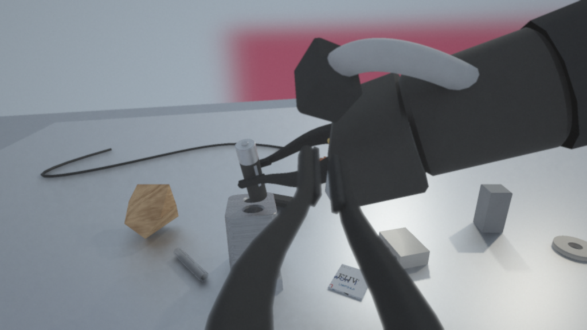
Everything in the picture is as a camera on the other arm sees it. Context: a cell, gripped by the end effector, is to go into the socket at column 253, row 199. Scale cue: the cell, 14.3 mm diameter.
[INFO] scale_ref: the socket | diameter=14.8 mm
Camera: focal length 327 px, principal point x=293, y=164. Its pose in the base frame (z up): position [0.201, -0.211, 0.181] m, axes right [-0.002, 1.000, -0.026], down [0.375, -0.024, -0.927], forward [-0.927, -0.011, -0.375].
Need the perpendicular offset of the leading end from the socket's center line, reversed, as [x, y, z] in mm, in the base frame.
[-11.9, -6.1, -1.7]
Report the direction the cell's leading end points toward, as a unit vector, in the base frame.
[-0.29, 0.09, -0.95]
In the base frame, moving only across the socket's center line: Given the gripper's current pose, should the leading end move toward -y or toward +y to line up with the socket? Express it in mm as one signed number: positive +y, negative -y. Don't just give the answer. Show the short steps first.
Move to the right ≈ -4.3 mm, along [-0.14, 0.99, 0.00]
Move further from the camera ≈ 12.8 mm, along [-0.98, -0.14, -0.14]
y: -4.3 × 0.99 + 12.8 × -0.14 = -6.0 mm
=> -6.0
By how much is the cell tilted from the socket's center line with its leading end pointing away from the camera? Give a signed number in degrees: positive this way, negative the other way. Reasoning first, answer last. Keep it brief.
If it were straight, the cell would be seen about 71° from end-on
It's seen about 47° from end-on
Its tail end leans 71 - 47 = 24° nearer to the camera, so its leading end points further from the camera
=> +24
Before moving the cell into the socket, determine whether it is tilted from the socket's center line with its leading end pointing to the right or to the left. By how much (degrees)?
Right, 8°
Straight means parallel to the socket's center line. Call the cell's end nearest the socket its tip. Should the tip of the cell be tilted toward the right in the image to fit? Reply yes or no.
no
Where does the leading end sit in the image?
x=258, y=195
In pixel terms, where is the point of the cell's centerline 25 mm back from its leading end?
x=252, y=171
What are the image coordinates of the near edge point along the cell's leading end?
x=259, y=202
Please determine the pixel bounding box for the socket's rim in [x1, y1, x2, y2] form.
[244, 196, 262, 202]
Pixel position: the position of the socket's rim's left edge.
x=244, y=199
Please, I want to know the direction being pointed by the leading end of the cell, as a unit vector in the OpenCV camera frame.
[0.12, 0.77, 0.63]
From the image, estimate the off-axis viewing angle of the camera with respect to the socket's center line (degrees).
70°
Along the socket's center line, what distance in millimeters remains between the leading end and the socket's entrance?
6.8 mm
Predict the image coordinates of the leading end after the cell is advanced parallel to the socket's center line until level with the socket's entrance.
x=258, y=204
